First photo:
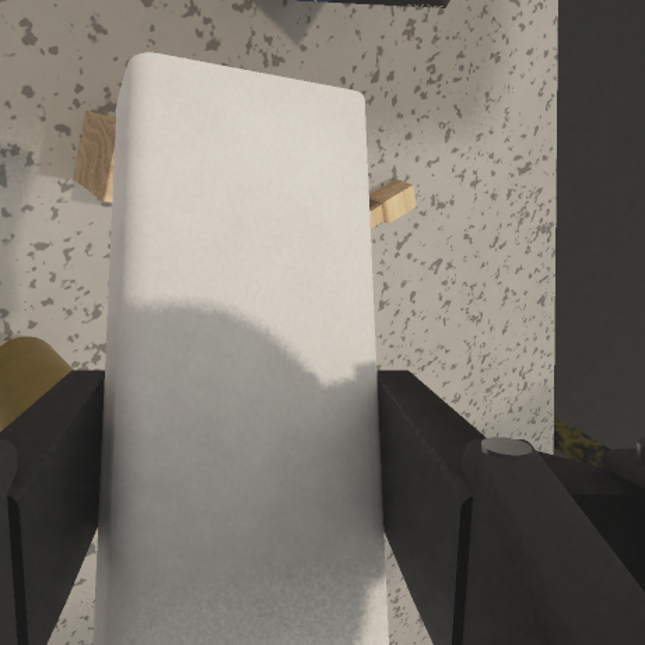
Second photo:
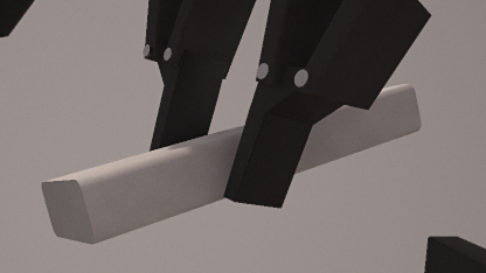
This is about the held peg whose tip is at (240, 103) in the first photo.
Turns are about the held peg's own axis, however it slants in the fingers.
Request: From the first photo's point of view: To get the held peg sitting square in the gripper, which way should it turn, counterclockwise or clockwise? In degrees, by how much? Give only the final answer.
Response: 18 degrees counterclockwise

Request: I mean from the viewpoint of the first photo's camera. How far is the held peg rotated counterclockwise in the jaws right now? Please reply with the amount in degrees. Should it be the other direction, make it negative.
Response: -18

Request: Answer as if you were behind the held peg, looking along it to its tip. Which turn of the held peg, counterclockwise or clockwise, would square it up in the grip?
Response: counterclockwise

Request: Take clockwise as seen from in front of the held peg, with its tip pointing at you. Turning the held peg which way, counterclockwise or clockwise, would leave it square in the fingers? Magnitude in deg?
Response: 18 degrees clockwise
